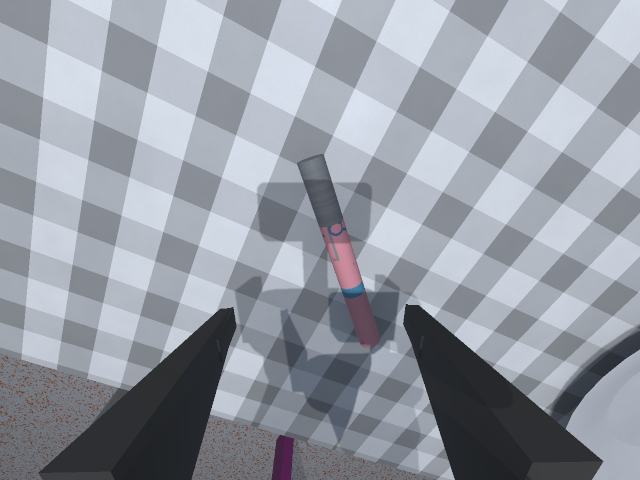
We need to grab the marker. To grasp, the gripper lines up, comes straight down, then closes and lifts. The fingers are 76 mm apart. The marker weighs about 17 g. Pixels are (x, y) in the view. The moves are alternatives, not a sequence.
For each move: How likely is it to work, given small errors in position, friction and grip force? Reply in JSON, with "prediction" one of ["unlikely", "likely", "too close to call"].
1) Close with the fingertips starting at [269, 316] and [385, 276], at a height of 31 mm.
{"prediction": "unlikely"}
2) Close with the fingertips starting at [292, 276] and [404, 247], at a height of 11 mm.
{"prediction": "too close to call"}
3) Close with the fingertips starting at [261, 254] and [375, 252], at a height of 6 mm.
{"prediction": "likely"}
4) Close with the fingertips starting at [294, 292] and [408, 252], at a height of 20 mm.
{"prediction": "unlikely"}
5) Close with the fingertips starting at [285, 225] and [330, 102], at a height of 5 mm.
{"prediction": "unlikely"}
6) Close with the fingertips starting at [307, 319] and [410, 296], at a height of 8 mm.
{"prediction": "likely"}
